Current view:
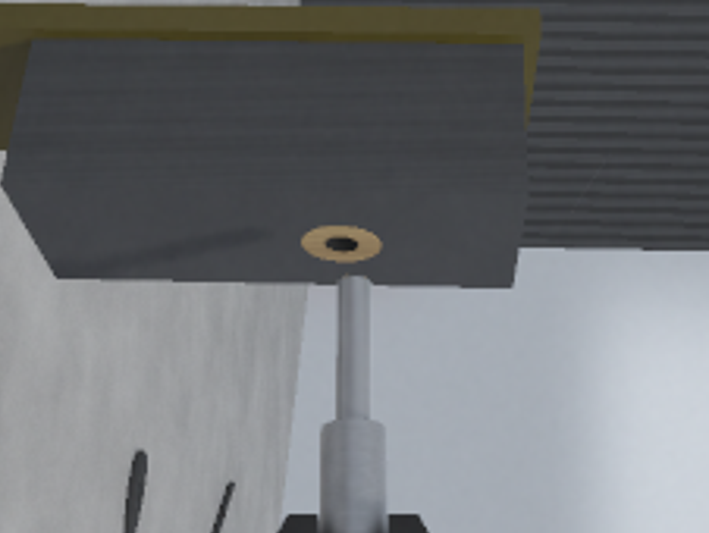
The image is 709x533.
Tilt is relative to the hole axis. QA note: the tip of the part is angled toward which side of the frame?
Left

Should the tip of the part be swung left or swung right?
It should be swung right.

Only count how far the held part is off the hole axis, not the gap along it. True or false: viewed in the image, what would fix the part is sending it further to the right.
False

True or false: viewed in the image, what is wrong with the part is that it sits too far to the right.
True

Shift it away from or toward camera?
Away
